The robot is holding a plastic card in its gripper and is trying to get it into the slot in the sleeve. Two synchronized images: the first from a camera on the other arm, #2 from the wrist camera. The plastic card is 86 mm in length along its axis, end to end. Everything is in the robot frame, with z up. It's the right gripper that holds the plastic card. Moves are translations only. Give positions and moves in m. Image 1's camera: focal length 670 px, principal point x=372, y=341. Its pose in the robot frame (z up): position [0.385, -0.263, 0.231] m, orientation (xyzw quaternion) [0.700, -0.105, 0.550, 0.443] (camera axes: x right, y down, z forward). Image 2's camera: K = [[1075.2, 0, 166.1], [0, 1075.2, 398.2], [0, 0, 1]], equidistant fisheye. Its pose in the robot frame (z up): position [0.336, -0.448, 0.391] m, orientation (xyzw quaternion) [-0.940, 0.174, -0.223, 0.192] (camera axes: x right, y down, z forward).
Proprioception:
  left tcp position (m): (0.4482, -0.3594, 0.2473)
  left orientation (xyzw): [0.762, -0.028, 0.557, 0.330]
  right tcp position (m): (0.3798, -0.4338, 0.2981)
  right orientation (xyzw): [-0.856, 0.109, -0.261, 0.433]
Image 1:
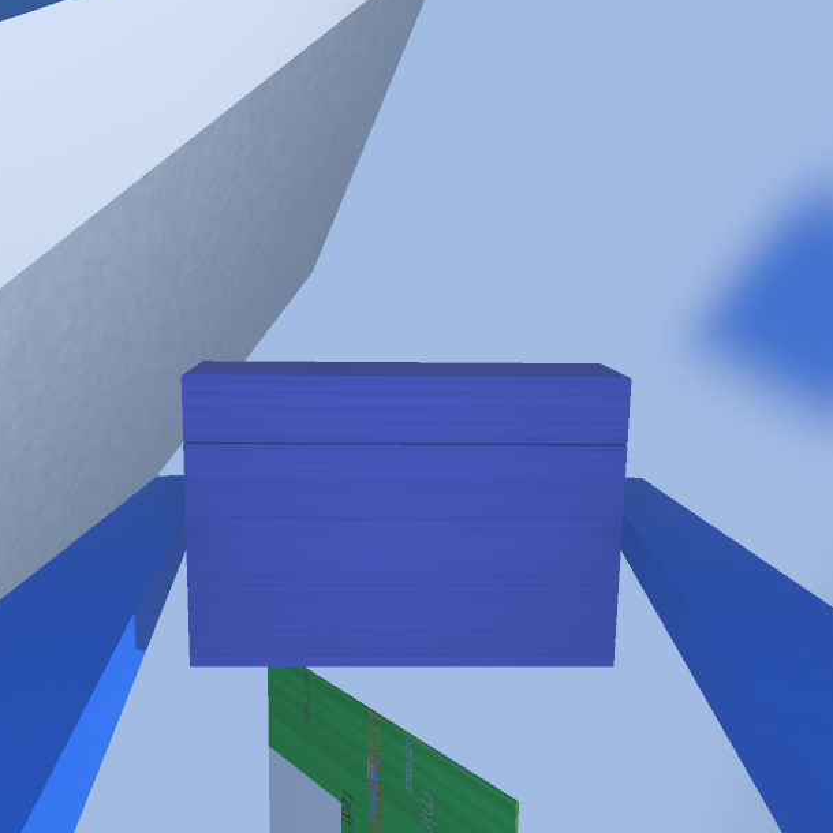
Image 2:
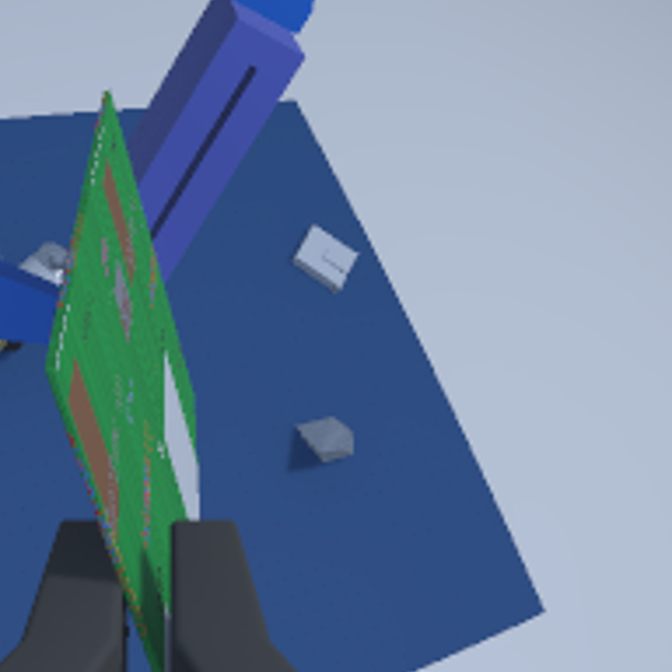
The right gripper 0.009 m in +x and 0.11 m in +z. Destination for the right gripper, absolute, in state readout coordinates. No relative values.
(0.3888, -0.4338, 0.4081)
